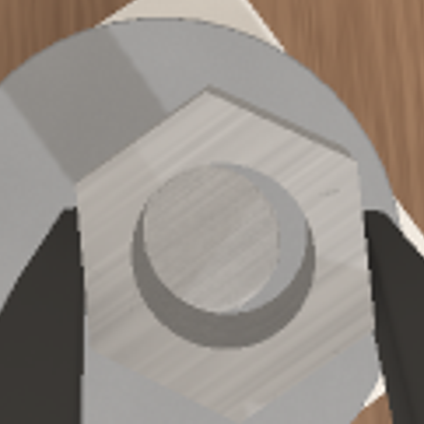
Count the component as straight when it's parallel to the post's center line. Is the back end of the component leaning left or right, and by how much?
Left, 6°

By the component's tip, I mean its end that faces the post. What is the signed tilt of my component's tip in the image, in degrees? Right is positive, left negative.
6°

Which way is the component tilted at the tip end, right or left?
Right

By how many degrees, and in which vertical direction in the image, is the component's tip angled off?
12° up

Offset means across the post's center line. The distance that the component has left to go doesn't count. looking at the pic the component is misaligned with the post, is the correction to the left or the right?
to the left

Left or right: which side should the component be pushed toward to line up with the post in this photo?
left

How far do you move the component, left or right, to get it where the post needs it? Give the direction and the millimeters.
0.9 mm left
